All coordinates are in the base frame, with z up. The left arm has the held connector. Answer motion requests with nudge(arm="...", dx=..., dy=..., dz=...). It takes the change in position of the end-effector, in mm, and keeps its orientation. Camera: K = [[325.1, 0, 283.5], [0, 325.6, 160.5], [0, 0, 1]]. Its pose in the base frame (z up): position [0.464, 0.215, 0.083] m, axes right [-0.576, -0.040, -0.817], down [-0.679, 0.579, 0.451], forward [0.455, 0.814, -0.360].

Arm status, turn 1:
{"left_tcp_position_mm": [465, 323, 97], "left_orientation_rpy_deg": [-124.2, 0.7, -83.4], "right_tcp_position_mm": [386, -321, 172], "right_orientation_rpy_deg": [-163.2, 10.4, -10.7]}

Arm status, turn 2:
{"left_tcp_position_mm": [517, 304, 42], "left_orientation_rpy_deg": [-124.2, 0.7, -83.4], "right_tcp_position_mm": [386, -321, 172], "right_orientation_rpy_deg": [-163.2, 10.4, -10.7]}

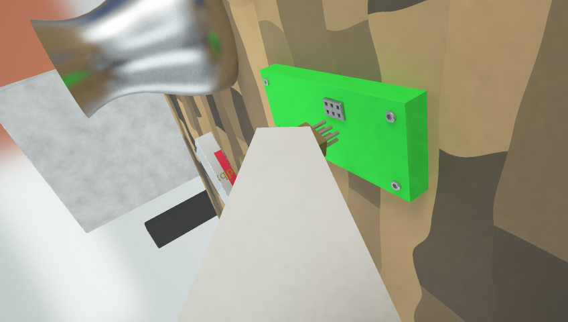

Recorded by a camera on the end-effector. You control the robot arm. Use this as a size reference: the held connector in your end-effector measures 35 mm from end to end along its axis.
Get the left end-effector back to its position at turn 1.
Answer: nudge(arm="left", dx=-52, dy=19, dz=55)
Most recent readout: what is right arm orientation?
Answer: [-163.2, 10.4, -10.7]
